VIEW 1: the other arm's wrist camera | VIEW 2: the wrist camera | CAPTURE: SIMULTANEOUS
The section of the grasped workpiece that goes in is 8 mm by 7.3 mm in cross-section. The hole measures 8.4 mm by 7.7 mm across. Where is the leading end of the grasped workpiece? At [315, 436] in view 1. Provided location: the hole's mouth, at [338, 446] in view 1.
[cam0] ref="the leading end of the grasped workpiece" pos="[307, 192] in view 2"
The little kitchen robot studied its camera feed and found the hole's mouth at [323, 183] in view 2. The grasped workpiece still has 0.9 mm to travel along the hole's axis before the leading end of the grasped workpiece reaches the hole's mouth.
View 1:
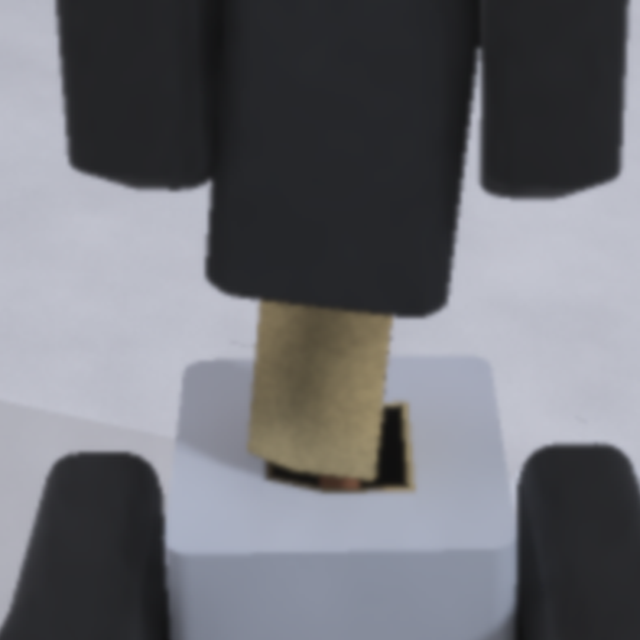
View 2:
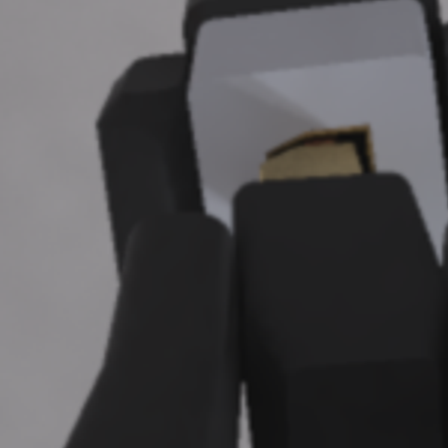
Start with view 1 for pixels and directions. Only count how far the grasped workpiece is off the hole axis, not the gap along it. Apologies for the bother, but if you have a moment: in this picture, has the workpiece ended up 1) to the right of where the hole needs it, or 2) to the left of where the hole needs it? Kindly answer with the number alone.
2
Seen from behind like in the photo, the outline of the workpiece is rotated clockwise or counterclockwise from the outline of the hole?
clockwise
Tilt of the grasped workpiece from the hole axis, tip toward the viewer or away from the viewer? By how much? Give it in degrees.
toward, 1 deg
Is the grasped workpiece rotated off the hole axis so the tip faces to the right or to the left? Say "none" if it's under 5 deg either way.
left
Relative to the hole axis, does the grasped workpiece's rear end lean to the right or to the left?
right
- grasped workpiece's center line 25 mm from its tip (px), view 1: [354, 33]
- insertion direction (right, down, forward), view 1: [0.03, 0.91, 0.41]
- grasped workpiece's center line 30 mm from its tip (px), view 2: [354, 393]
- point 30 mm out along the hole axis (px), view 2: [326, 394]
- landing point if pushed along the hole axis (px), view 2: [307, 188]
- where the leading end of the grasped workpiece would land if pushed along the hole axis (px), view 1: [315, 449]
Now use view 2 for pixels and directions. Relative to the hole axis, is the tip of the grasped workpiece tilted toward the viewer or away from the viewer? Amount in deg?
away, 2 deg
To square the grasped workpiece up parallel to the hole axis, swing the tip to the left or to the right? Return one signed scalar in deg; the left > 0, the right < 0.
-6
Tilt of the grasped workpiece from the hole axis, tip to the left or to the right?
left
